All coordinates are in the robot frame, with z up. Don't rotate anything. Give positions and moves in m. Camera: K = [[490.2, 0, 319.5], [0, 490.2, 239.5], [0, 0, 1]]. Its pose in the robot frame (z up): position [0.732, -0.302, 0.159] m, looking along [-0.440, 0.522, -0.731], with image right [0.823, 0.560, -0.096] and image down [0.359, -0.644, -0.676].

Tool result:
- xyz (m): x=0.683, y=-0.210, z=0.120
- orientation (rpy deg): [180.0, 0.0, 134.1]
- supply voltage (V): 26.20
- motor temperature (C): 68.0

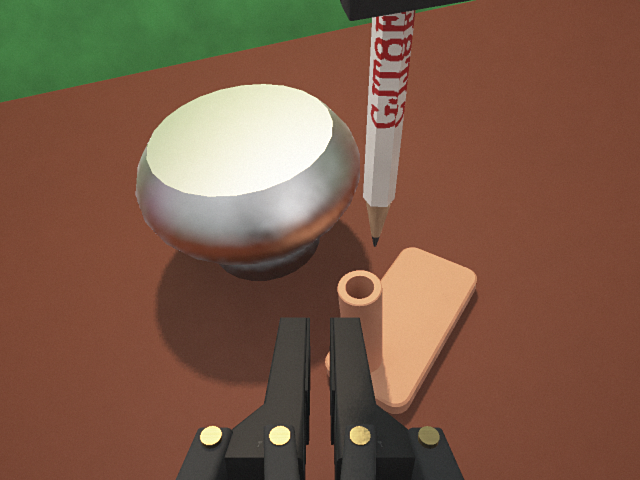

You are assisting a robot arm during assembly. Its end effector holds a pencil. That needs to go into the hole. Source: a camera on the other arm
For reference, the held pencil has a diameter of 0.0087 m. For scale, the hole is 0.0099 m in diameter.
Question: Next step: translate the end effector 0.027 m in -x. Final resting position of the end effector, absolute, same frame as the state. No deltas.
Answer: x=0.656, y=-0.210, z=0.120
